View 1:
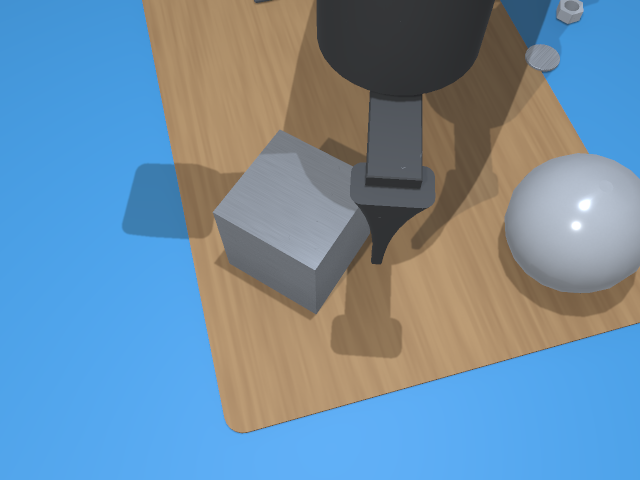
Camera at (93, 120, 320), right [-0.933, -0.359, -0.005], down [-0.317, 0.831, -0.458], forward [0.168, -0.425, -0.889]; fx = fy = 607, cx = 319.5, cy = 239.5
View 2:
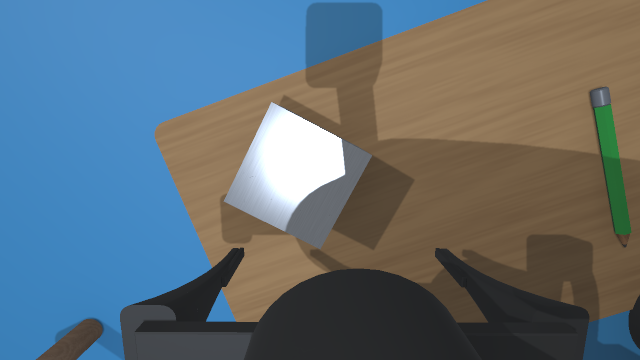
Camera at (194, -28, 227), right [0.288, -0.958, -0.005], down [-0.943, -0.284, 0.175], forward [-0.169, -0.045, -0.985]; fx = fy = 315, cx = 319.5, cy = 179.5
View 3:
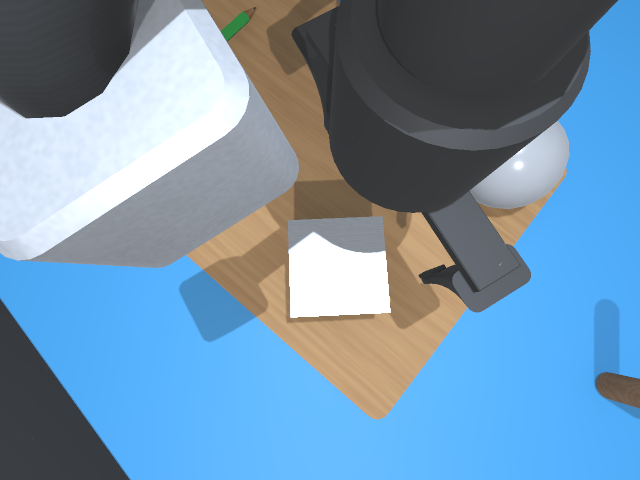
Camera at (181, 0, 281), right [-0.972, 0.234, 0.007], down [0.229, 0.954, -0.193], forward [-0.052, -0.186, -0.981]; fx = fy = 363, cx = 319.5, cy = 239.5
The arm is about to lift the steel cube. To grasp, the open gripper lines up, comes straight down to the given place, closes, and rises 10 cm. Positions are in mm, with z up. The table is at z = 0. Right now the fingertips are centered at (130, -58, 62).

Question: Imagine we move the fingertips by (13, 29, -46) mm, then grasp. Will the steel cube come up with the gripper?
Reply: No.

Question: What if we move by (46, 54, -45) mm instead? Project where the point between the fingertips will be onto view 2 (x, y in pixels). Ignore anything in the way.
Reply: (278, 139)
